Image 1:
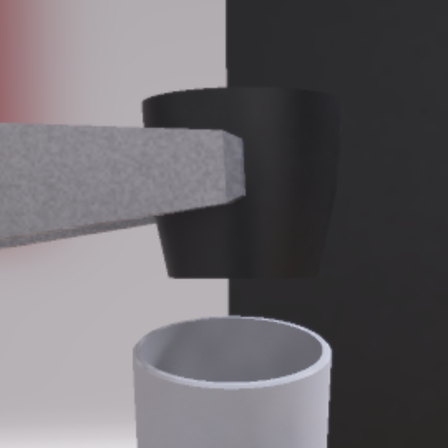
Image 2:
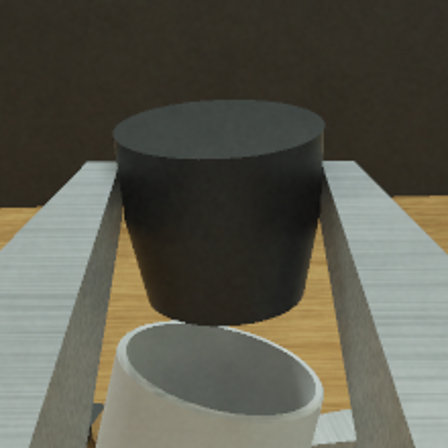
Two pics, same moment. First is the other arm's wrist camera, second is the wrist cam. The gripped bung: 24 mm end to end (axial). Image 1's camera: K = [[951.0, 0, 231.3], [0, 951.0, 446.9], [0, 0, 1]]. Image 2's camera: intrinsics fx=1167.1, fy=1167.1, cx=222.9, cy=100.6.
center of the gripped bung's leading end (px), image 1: (243, 277)
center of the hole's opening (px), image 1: (231, 347)
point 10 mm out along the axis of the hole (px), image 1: (231, 282)
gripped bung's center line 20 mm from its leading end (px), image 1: (242, 134)
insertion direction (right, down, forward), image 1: [0.00, 0.89, 0.45]
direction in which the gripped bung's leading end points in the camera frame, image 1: [0.01, 0.98, 0.20]
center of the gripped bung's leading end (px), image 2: (226, 291)
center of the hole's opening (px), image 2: (221, 366)
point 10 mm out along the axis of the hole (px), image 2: (236, 300)
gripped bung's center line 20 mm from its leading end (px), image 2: (220, 155)
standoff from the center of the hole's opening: 10.4 mm
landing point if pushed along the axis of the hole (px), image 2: (210, 359)
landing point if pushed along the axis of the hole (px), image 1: (242, 344)

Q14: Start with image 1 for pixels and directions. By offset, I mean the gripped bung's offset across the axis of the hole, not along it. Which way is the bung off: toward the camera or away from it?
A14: Away from the camera, 1.4 mm.

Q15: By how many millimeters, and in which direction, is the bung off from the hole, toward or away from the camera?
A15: 1.4 mm away from the camera

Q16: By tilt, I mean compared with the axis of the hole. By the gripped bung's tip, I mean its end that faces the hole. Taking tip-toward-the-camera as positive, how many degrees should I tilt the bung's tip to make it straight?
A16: -15 degrees

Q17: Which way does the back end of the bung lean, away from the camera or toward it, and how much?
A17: Away from the camera, 15 degrees.
